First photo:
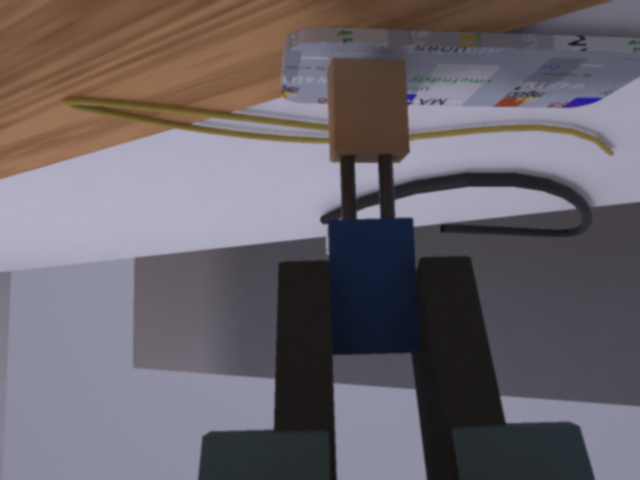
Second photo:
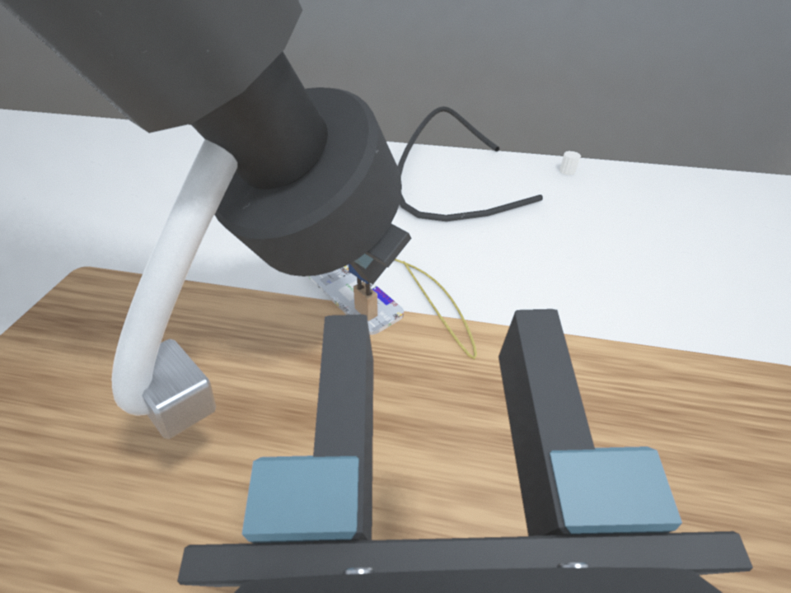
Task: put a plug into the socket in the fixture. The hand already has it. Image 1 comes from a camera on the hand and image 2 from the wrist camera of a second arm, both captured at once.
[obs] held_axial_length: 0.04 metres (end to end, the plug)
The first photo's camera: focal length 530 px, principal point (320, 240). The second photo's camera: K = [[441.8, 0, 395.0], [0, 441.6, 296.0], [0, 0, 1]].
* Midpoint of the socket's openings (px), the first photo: (368, 158)
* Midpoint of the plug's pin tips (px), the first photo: (366, 157)
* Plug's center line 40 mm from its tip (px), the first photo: (373, 349)
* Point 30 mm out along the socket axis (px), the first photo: (374, 299)
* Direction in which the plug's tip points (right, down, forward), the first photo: [-0.03, -0.99, 0.12]
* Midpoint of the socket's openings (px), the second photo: (365, 289)
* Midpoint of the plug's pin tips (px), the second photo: (364, 291)
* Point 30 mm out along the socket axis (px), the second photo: (363, 252)
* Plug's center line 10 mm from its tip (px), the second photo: (363, 279)
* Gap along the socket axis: 0 mm
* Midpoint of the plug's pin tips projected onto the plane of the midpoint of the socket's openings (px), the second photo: (364, 291)
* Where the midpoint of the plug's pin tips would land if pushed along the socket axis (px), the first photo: (366, 156)

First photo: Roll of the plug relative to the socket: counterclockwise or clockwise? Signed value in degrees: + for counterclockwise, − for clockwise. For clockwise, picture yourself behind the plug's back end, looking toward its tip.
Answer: 7

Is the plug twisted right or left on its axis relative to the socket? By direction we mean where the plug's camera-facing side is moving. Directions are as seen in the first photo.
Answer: Left

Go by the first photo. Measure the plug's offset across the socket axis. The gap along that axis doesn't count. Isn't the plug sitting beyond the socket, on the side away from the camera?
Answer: No

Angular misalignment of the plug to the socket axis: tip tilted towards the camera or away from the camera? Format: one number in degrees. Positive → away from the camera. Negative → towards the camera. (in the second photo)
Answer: 0

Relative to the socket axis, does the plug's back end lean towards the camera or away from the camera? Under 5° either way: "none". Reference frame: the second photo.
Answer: none
